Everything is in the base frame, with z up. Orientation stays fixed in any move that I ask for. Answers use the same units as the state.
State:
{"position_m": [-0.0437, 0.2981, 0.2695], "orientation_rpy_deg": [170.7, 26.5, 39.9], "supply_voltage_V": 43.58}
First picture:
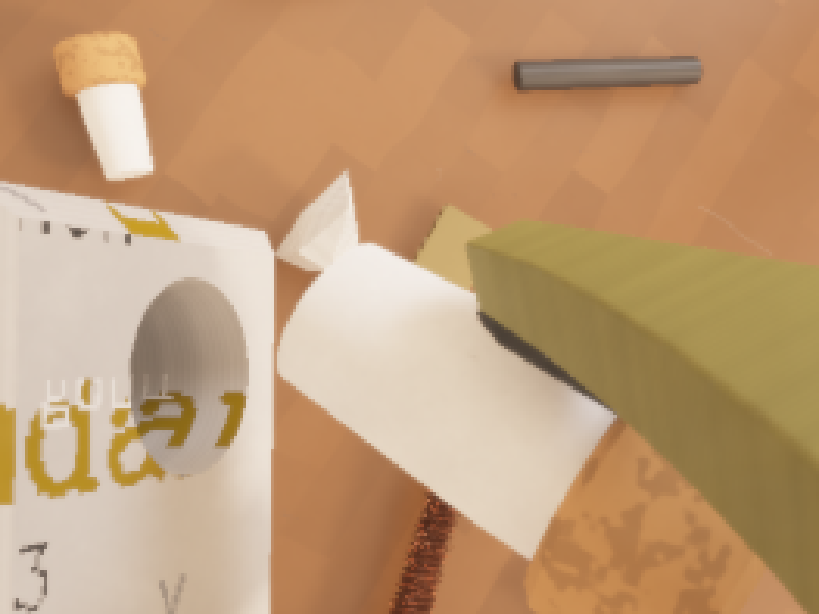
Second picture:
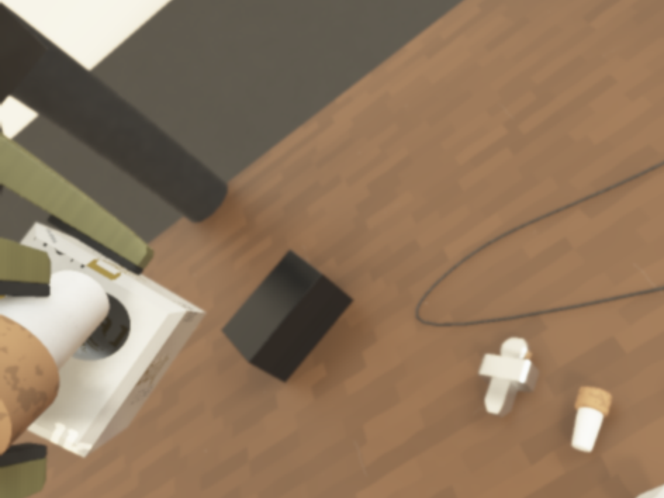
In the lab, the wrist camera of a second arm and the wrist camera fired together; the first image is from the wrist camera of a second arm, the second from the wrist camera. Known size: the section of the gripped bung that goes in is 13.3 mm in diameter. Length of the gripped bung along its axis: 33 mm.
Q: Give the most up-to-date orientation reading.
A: [170.7, 26.5, 39.9]
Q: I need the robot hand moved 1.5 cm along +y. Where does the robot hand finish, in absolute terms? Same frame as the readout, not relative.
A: [-0.0437, 0.3131, 0.2695]
